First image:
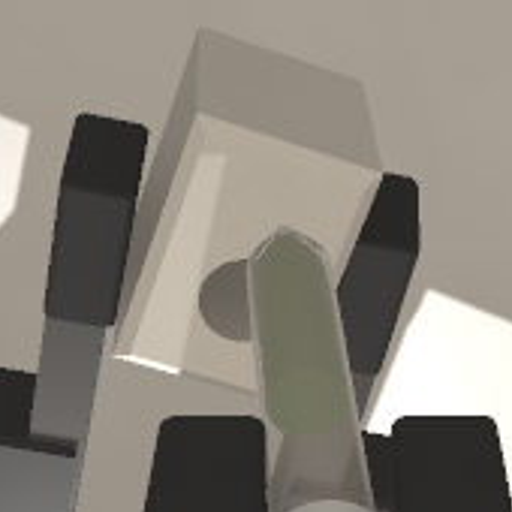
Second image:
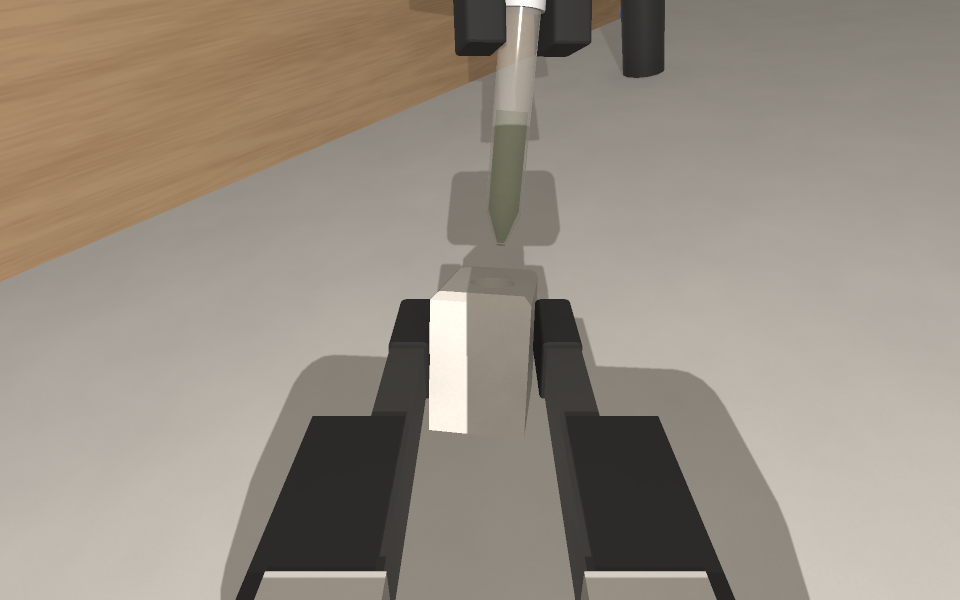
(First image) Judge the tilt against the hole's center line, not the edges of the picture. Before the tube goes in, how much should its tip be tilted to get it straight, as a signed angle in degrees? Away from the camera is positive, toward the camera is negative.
+4.5°
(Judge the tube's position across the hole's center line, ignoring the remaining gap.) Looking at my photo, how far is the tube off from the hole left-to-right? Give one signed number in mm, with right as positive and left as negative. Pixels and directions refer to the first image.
+5.2 mm
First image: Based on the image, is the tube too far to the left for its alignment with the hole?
No
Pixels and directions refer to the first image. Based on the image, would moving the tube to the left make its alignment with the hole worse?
No
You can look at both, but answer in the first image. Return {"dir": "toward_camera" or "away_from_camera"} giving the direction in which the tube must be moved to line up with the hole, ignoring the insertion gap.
{"dir": "away_from_camera"}
